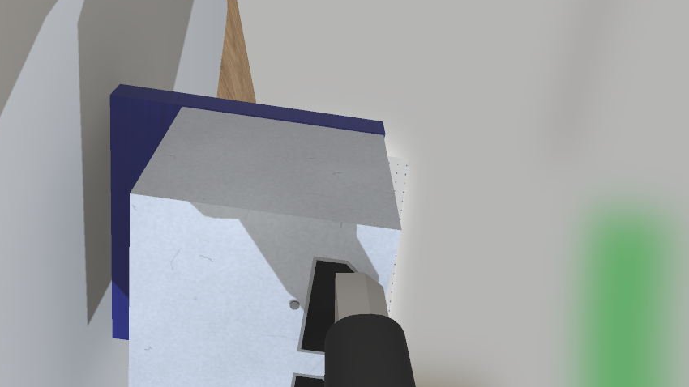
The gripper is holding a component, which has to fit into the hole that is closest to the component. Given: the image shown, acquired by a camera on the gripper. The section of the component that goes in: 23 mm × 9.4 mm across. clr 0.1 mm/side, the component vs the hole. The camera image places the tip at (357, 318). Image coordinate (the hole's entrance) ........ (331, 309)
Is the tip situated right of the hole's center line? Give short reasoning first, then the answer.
Tip at (357, 318), hole at (331, 309)
Gap along the axis ≈ 1.4 mm
Pushed straight in, it lands at (357, 313)
Its miss has a component of 25.5 px right
Scale that way ≈ 4.93 px/mm
Offset = 25.5 / 4.93 = 5.2 mm
Answer: yes
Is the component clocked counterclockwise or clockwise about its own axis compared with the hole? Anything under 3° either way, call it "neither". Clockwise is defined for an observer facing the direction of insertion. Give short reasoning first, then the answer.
Across its tip, its midline runs from (334, 318) to (381, 317)
Matched to the hole, that would run from (334, 315) to (380, 320)
So it's rolled about 8° counterclockwise
Answer: counterclockwise
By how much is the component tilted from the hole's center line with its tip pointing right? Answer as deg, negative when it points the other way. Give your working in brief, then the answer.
Tip at (357, 318)
10 mm back along its center line: (361, 354)
If it were straight, that would be at (360, 353)
The difference has a component of 1.9 px right
At about 5.36 px/mm, that's 1.9 / 5.36 = 0.4 mm
Its back end leans asin(0.4 / 10) = 2° that way, so its tip points left
Answer: -2
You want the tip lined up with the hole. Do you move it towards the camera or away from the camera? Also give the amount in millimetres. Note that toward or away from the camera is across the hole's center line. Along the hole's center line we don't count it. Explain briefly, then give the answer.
Tip at (357, 318), hole at (331, 309)
Gap along the axis ≈ 1.4 mm
Pushed straight in, it lands at (357, 313)
Its miss has a component of 4.8 px away from the camera
Scale that way ≈ 3.86 px/mm
Offset = 4.8 / 3.86 = 1.2 mm
Answer: towards, 1.2 mm
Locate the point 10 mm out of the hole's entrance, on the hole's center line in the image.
(332, 344)
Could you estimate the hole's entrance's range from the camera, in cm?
12.7 cm
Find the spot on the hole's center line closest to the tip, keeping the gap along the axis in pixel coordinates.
(331, 313)
